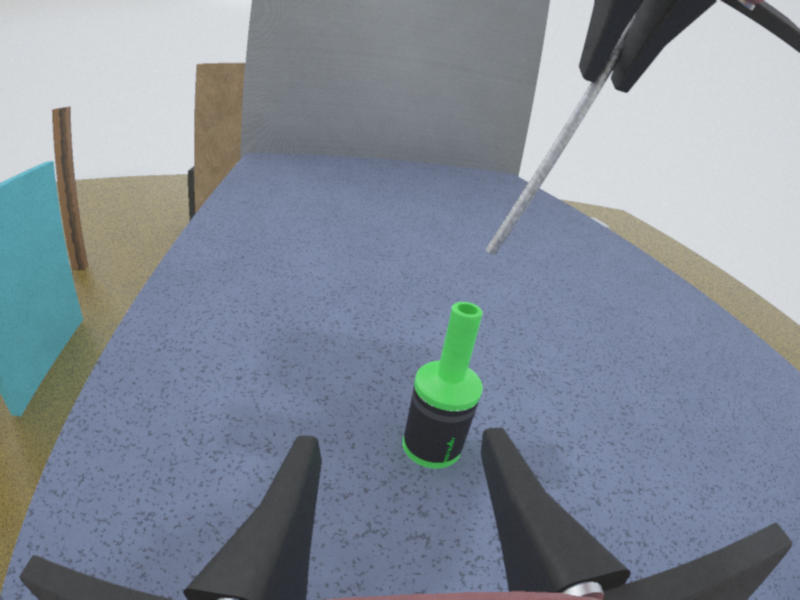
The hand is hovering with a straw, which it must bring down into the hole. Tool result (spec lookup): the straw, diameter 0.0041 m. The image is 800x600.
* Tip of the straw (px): [490, 252]
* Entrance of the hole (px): [467, 309]
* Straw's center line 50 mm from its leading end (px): [569, 128]
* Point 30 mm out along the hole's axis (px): [485, 232]
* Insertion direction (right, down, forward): [-0.13, 0.87, 0.48]
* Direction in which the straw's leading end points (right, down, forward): [-0.47, 0.77, 0.43]
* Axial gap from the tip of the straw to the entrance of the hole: 24 mm
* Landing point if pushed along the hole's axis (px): [476, 311]
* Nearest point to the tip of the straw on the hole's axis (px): [481, 250]
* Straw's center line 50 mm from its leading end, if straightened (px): [520, 106]

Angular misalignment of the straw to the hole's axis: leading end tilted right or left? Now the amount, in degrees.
Left, 20 deg

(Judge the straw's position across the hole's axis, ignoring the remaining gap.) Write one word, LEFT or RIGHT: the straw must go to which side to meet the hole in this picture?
LEFT
